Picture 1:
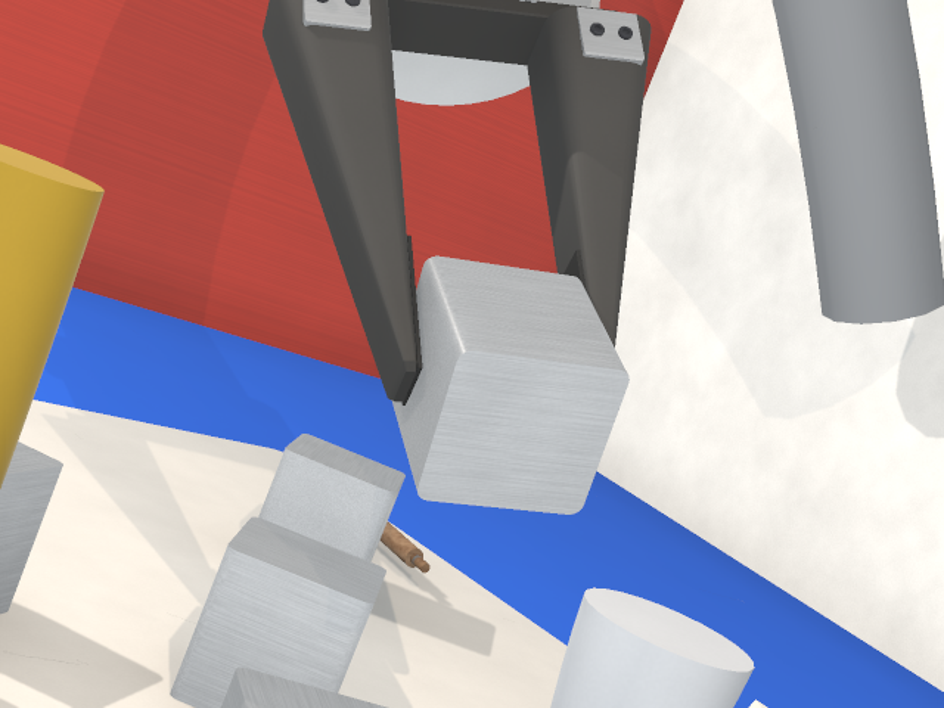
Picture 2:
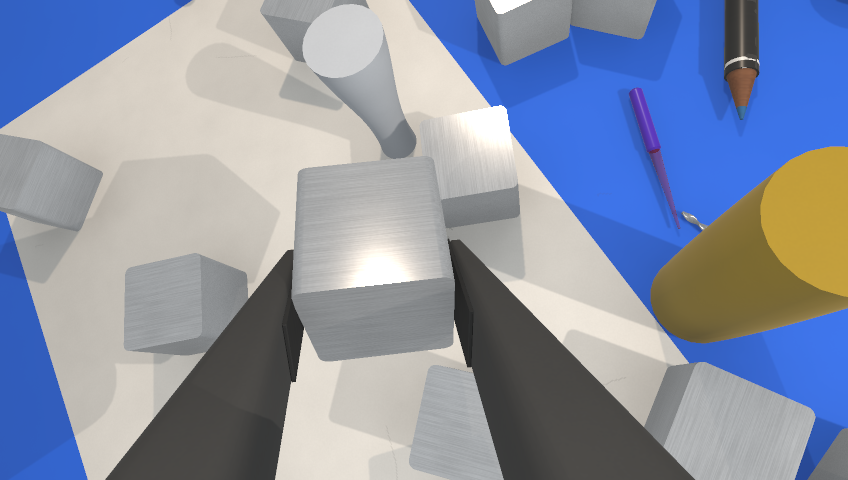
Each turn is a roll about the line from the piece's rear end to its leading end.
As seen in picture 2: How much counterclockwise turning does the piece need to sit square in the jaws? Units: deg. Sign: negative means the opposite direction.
-4
